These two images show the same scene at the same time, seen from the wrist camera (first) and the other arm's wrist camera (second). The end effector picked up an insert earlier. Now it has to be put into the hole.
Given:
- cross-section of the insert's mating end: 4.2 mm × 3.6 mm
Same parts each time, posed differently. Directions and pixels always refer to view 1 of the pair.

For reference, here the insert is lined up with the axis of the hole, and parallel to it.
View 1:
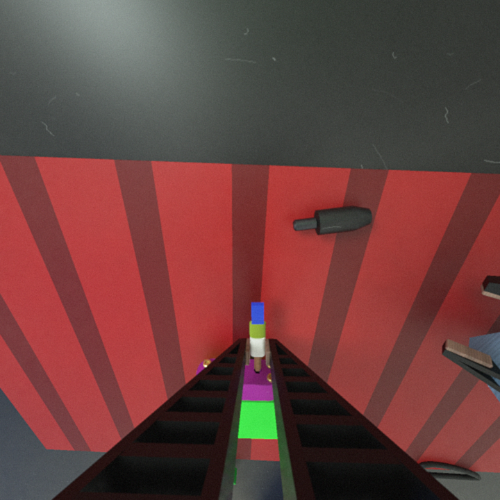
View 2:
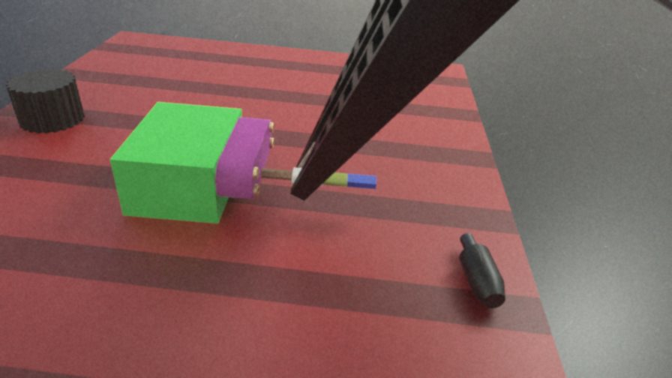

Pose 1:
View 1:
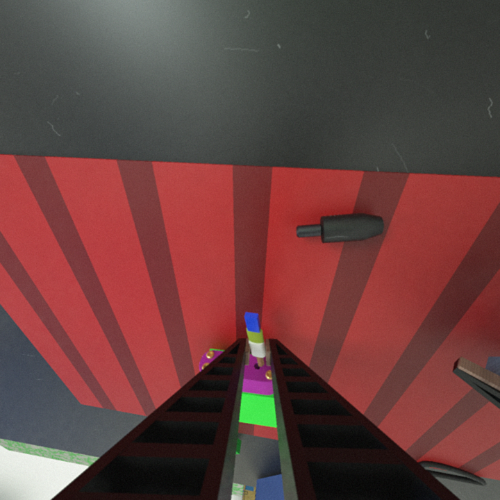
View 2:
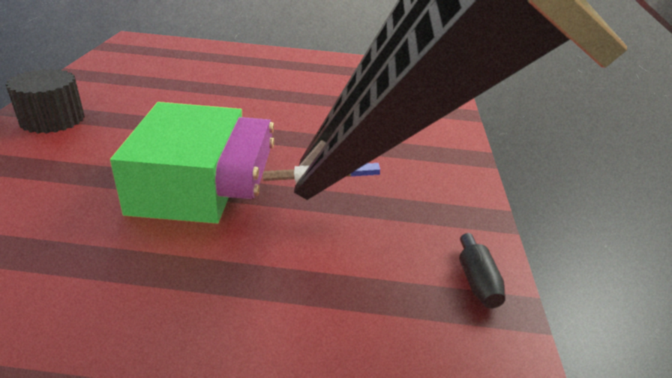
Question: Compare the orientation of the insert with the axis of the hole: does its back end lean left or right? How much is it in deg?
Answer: left, 6°

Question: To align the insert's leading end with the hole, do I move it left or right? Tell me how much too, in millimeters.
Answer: left, 2 mm

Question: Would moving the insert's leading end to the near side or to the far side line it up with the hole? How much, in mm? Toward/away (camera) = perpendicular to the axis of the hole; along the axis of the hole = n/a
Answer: 0 mm
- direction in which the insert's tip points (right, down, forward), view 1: [0.12, 0.80, 0.58]

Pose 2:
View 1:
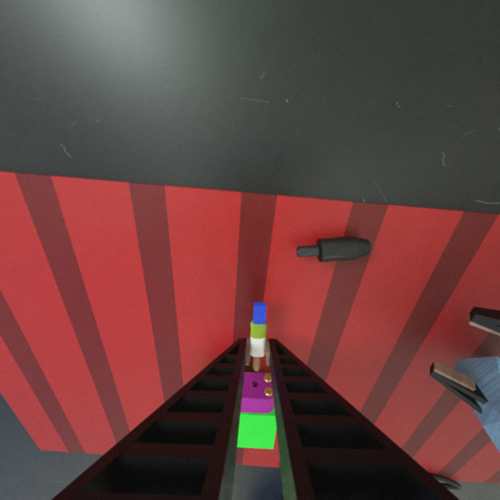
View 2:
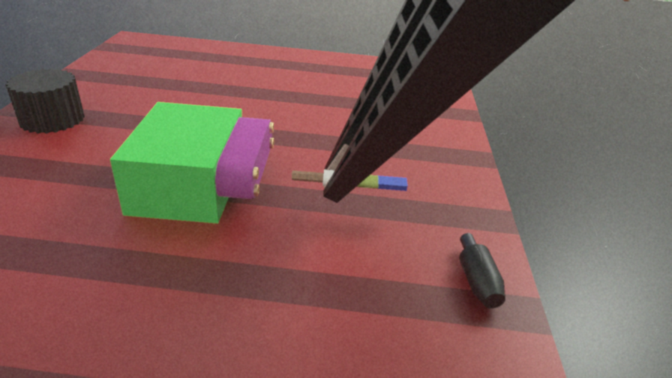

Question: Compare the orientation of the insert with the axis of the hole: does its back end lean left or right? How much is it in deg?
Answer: 0°

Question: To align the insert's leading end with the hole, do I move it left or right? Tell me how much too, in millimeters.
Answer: 0 mm

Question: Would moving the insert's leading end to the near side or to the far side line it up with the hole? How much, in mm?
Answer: 0 mm
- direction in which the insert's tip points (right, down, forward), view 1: [-0.03, 0.91, 0.42]

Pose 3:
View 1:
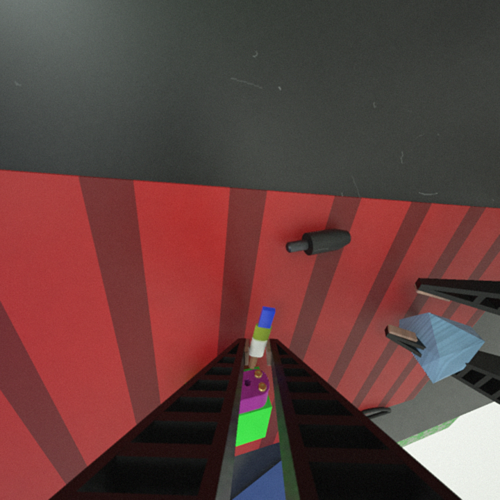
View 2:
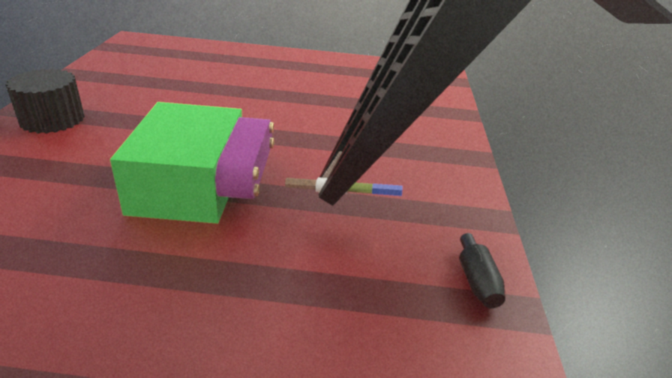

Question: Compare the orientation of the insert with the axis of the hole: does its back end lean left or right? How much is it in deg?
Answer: right, 6°

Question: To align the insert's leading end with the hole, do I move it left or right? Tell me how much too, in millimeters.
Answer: left, 1 mm

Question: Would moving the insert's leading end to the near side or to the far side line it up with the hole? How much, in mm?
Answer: near side, 3 mm
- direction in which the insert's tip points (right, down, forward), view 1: [-0.17, 0.86, 0.49]
